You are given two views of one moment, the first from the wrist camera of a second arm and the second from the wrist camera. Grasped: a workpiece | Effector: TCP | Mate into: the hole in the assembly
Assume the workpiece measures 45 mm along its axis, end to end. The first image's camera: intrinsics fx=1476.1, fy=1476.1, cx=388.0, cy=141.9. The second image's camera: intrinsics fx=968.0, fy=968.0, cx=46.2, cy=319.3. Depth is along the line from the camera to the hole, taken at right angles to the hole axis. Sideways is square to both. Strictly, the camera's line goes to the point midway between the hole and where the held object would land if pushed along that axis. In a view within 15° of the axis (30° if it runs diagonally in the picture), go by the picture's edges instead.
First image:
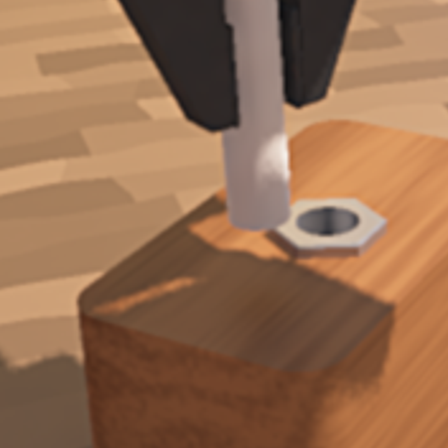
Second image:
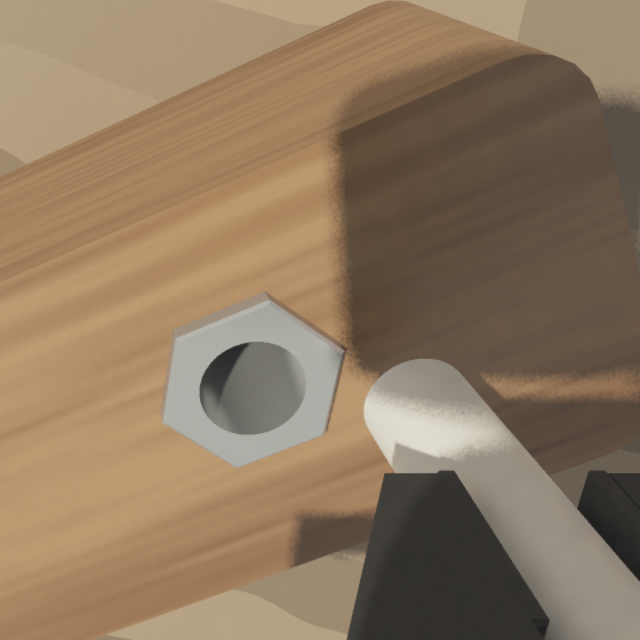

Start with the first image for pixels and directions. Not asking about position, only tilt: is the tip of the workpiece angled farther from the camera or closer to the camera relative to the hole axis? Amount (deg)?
0°

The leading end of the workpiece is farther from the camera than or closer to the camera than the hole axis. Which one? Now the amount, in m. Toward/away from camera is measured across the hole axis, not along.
Closer, 0.0109 m

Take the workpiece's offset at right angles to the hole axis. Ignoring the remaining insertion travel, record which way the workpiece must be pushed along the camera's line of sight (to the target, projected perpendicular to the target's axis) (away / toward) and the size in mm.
Away, 10.9 mm

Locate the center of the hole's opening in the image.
(327, 221)

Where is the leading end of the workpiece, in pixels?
(259, 216)

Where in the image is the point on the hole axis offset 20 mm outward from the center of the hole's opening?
(324, 126)

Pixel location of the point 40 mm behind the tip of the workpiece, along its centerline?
(243, 10)

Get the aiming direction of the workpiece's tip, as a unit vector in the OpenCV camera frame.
[0.03, 0.91, 0.42]

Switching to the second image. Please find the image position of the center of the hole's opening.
(252, 389)

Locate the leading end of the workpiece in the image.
(415, 404)

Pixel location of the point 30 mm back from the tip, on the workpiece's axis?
(548, 587)

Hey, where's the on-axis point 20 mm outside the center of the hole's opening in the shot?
(291, 486)

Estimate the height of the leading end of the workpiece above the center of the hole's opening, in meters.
0.0072 m

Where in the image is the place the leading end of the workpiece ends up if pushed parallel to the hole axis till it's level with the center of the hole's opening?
(394, 374)

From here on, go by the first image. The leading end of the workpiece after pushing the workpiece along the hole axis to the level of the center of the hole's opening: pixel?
(261, 250)
